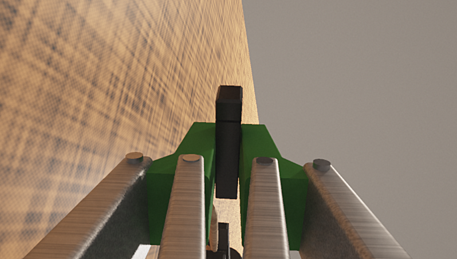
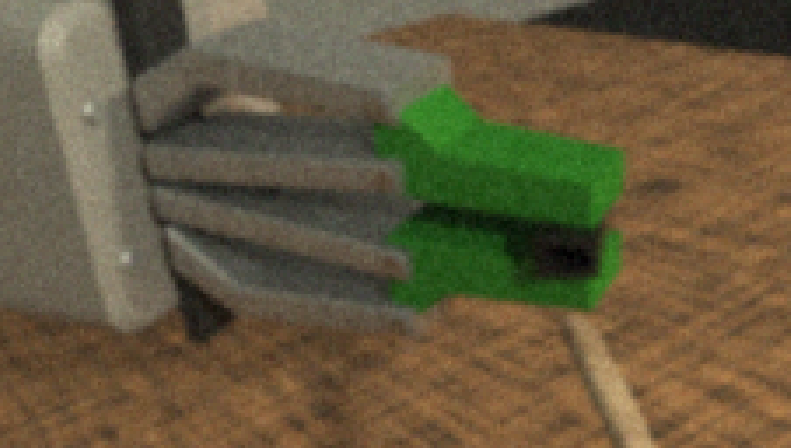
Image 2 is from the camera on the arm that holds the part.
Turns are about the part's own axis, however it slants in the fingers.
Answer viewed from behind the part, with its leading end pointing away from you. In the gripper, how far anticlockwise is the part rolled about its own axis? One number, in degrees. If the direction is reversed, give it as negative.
-32
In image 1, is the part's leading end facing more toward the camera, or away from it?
toward
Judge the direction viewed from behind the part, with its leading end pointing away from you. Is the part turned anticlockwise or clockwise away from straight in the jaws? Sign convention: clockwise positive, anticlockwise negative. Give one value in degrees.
32
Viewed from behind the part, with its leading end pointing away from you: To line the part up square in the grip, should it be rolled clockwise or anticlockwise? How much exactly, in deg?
anticlockwise, 32°
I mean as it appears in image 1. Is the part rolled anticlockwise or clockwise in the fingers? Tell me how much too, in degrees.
anticlockwise, 32°
